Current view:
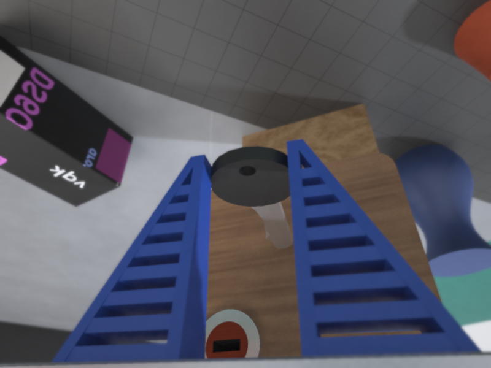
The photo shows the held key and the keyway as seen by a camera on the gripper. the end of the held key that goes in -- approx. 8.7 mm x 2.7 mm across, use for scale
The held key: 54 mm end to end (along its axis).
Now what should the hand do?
Swing the held key's tail end 7° to the left and 3° toward the top of the picture, pivoting on its leading end. Move the held key 20.3 mm to the left and 31.1 mm toward the bottom of the picture. Then guide it straight in.
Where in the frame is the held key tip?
(281, 245)
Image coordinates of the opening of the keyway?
(226, 345)
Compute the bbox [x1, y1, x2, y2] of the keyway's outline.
[212, 338, 240, 352]
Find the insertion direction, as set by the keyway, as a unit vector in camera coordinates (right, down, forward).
[0.37, 0.55, 0.75]
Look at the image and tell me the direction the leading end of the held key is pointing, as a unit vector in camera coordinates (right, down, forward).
[0.25, 0.53, 0.81]
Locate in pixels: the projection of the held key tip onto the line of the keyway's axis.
(226, 345)
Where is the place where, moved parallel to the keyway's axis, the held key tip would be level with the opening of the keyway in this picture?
(281, 245)
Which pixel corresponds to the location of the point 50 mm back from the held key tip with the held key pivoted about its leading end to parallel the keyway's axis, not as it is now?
(222, 159)
